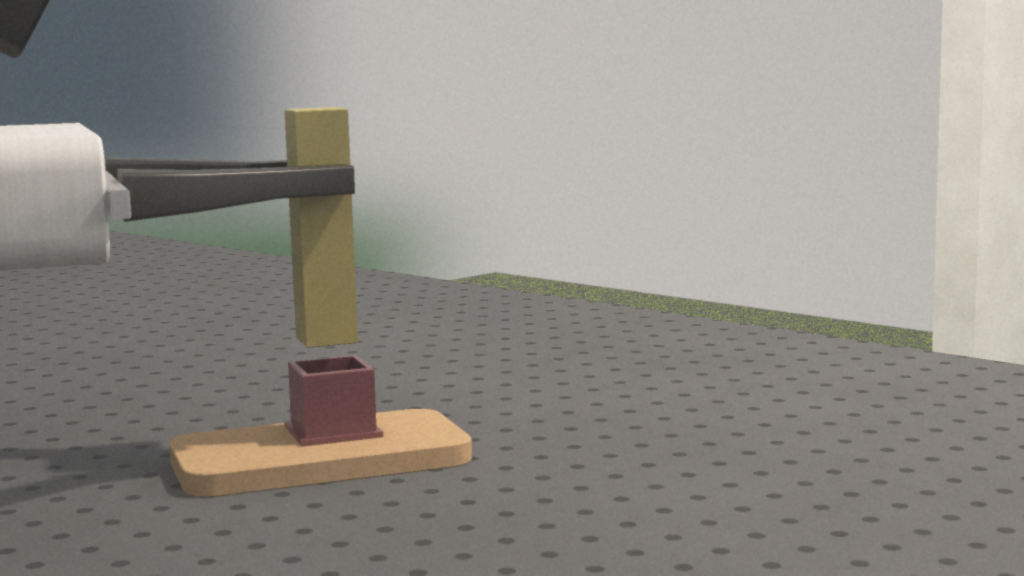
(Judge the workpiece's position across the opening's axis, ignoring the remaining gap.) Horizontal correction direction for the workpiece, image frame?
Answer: right
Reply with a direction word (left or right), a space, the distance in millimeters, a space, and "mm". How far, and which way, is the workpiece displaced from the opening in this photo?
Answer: left 1 mm
